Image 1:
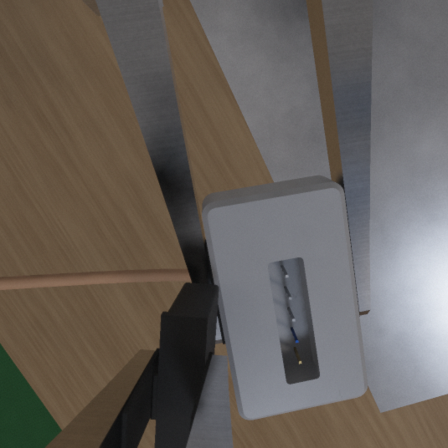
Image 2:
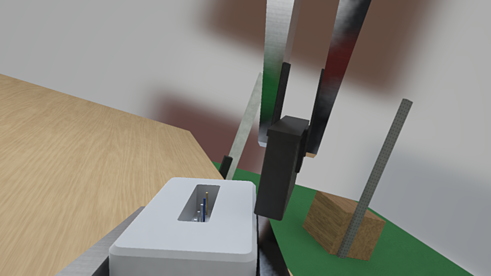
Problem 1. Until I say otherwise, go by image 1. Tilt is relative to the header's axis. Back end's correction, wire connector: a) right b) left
a
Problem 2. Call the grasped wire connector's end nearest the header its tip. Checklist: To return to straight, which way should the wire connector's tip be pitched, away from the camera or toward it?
The tip should be pitched 3° toward the camera.
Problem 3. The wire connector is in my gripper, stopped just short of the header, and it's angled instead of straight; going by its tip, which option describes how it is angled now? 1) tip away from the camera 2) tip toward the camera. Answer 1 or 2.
1
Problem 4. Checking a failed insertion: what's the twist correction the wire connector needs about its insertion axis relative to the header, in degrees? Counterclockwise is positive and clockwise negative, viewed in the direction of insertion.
14°
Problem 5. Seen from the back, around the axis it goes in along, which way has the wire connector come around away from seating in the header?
Clockwise
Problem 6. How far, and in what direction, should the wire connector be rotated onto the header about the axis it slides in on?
14 degrees counterclockwise
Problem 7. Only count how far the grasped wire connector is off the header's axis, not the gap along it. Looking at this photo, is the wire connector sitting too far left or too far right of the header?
It's sitting too far left.
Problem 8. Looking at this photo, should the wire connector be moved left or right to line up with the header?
It should be moved right.
